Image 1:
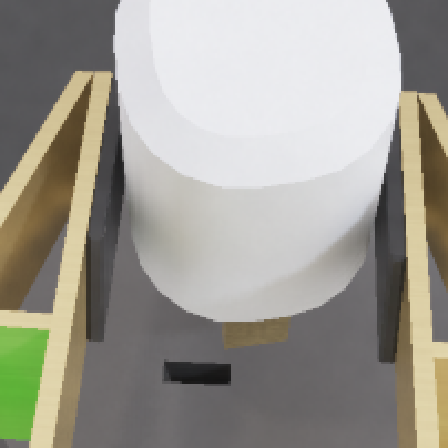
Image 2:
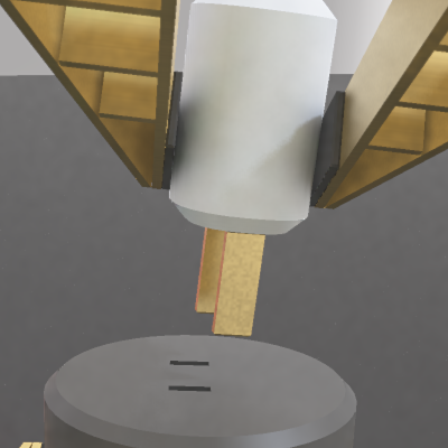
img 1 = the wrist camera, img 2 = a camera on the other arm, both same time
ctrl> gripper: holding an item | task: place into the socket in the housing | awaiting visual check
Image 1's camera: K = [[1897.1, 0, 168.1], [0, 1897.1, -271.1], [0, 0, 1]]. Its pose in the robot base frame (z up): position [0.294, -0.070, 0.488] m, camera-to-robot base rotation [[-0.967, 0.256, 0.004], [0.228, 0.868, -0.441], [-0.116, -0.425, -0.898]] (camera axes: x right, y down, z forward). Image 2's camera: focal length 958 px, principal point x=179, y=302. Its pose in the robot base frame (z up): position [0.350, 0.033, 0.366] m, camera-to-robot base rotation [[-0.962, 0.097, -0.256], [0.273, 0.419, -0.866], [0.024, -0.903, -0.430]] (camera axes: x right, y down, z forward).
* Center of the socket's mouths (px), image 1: x=200, y=311
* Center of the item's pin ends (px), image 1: x=244, y=276
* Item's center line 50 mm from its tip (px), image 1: x=256, y=56
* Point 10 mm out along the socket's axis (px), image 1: x=191, y=279
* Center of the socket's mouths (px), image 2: x=189, y=375
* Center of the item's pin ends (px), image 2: x=221, y=324
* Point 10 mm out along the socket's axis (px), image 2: x=191, y=319
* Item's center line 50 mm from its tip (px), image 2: x=262, y=20
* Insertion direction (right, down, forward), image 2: [-0.03, 0.96, 0.27]
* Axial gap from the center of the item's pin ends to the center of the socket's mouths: 9.1 mm
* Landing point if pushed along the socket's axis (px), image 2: x=219, y=374
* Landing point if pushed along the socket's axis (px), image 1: x=250, y=305
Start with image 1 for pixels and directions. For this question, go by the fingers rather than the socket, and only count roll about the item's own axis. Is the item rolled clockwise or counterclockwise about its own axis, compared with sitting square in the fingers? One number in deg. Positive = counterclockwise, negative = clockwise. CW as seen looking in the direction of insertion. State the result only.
12
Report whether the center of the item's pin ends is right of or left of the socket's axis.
Right
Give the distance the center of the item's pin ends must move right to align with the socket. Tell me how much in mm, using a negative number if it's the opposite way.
-5.2
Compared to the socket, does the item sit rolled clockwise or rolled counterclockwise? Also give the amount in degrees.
Counterclockwise, 12°
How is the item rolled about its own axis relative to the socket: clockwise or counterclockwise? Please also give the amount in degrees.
Counterclockwise, 12°
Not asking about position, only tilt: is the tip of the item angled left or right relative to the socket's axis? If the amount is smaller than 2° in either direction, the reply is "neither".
Left
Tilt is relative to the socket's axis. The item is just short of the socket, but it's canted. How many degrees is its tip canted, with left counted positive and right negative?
+5°
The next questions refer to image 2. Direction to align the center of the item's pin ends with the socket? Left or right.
Left
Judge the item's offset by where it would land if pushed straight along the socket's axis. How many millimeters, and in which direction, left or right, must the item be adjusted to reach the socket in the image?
5.2 mm, left
